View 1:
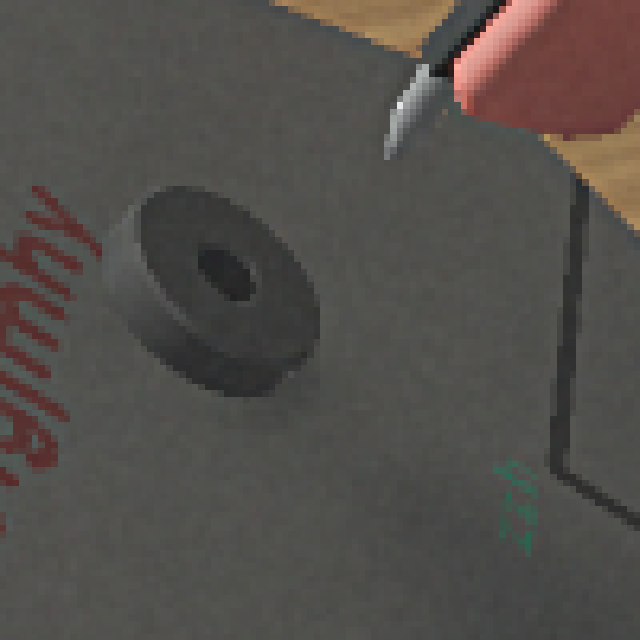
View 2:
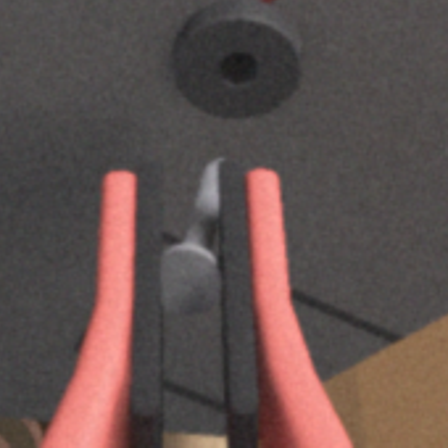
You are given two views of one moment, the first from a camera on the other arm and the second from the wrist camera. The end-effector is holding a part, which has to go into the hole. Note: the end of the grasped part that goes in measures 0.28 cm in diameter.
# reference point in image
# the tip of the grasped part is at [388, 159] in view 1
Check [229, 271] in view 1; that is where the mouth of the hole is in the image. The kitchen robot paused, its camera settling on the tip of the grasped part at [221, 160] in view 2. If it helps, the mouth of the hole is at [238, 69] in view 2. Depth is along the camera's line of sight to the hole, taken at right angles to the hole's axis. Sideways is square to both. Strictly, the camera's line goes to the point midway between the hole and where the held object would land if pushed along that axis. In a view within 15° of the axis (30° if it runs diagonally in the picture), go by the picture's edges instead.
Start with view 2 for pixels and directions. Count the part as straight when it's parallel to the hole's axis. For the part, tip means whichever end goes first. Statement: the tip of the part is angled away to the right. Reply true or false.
true

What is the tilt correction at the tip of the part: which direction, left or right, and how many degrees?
Left, 7°

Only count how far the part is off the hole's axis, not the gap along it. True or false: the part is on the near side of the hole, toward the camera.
False

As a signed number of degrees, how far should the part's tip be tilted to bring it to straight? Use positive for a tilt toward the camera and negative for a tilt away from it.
+18°

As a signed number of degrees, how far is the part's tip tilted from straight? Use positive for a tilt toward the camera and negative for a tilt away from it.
-18°
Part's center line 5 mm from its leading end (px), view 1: [418, 113]
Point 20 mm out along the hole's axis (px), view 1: [415, 67]
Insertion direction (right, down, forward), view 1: [-0.60, 0.63, 0.50]
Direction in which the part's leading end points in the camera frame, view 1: [-0.38, 0.55, 0.74]
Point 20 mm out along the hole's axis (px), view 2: [246, 186]
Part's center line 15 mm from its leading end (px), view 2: [204, 218]
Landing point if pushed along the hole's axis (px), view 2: [217, 78]
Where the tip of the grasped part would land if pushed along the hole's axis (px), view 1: [255, 303]
